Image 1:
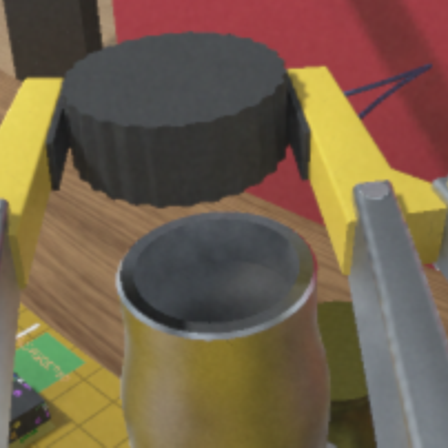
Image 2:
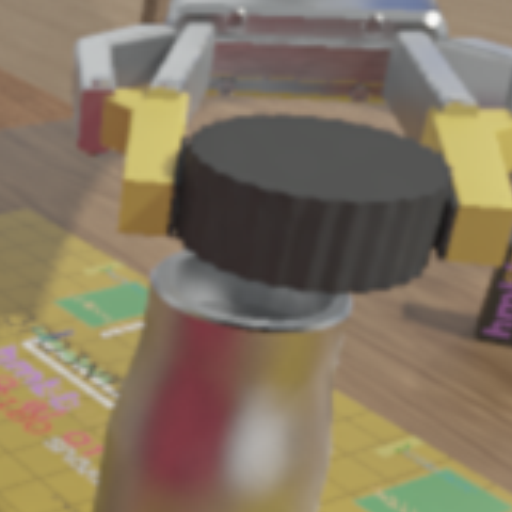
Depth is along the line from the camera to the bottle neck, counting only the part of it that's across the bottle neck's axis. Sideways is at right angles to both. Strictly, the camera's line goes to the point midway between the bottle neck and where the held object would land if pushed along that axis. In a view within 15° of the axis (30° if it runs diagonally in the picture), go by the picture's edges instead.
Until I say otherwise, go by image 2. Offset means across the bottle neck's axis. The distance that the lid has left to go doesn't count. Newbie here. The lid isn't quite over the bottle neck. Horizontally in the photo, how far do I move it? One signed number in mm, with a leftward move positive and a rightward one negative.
+7 mm
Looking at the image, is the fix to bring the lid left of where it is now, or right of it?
The fix is to bring it left.
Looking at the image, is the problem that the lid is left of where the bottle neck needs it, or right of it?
It's right of it.
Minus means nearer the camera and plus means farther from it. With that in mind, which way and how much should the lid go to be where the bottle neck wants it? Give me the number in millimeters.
+20 mm
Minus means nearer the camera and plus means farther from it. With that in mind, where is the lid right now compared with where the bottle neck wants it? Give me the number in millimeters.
-20 mm
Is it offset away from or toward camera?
Toward
